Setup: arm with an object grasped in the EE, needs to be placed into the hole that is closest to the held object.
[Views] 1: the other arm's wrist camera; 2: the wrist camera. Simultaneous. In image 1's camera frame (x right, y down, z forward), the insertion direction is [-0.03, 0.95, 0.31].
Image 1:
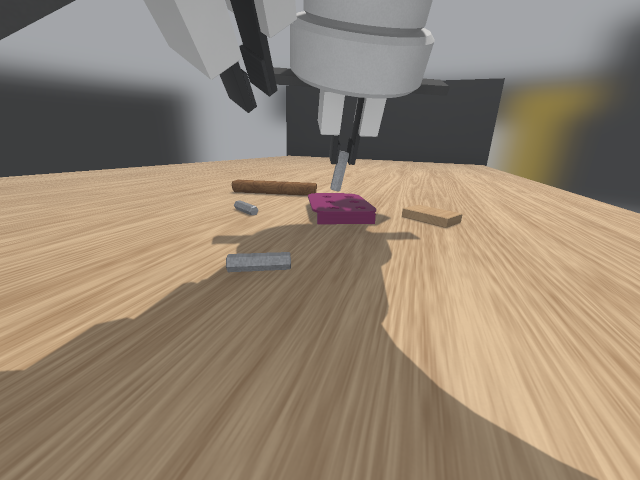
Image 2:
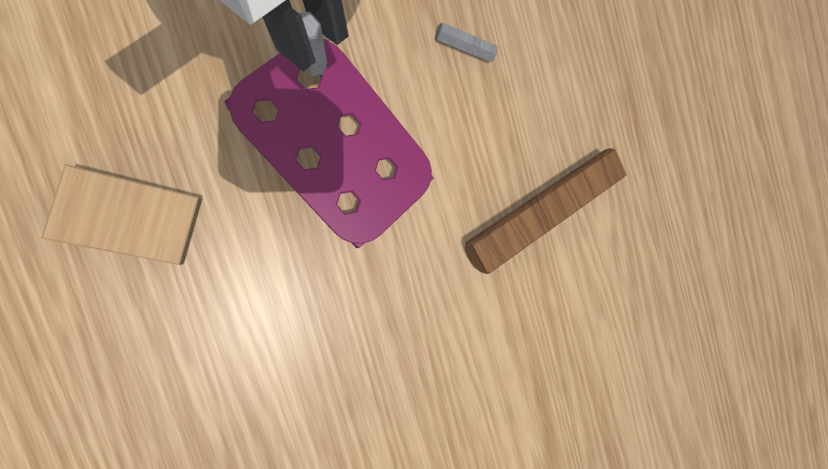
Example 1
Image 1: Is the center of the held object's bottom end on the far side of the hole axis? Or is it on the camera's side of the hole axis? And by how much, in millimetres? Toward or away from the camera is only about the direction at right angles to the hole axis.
Far side, 1.7 mm

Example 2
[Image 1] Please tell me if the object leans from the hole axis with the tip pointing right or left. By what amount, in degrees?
Left, 11 degrees

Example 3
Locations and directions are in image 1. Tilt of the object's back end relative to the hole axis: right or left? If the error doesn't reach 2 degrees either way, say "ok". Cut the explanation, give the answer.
Right

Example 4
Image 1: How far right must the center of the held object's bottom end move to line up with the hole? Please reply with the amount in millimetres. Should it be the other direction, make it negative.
0.2

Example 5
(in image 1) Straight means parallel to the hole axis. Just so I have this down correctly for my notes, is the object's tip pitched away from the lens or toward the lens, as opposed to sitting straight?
Away

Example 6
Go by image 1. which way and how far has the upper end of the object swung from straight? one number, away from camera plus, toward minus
-2°
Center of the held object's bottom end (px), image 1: [335, 190]
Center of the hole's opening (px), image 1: [334, 207]
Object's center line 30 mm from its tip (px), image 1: [343, 153]
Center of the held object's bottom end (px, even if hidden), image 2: [315, 65]
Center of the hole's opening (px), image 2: [309, 77]
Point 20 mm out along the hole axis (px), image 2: [313, 55]
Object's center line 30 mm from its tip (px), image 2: [305, 27]
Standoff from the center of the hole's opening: 14.7 mm
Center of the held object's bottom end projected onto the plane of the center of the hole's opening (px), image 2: [312, 80]
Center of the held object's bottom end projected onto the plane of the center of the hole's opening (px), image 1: [334, 207]

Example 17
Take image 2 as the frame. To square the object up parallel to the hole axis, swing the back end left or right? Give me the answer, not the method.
Right

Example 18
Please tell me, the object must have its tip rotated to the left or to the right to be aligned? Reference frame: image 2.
To the left.
